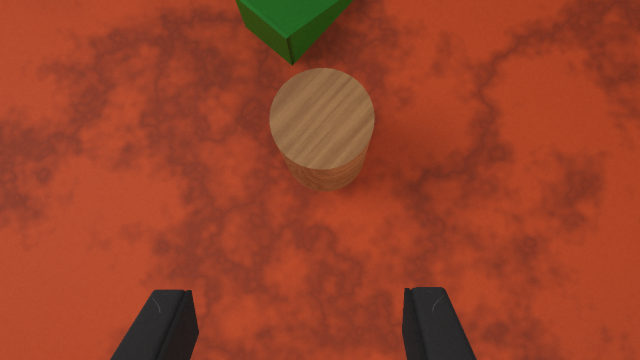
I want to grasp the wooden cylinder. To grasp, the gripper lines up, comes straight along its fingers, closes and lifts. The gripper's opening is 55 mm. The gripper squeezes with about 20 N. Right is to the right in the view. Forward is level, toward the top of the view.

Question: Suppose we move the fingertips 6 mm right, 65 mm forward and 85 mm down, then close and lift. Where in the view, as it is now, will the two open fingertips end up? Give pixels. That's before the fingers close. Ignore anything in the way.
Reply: [267, 146] and [386, 144]

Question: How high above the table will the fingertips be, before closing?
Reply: 44 mm

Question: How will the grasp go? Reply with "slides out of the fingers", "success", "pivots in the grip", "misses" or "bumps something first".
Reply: success
